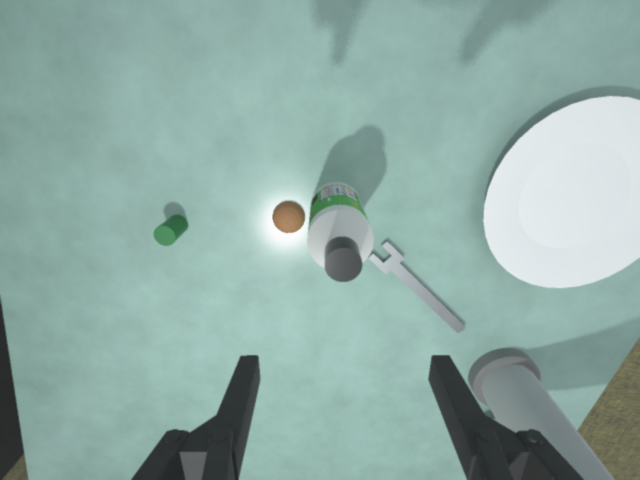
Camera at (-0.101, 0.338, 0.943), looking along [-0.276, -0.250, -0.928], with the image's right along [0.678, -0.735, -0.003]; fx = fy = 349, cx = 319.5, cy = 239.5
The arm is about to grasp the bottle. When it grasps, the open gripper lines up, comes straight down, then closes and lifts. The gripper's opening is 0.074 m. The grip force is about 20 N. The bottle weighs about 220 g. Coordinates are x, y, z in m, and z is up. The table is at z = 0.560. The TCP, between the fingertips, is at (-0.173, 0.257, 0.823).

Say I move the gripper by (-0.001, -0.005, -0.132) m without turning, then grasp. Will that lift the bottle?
Yes.
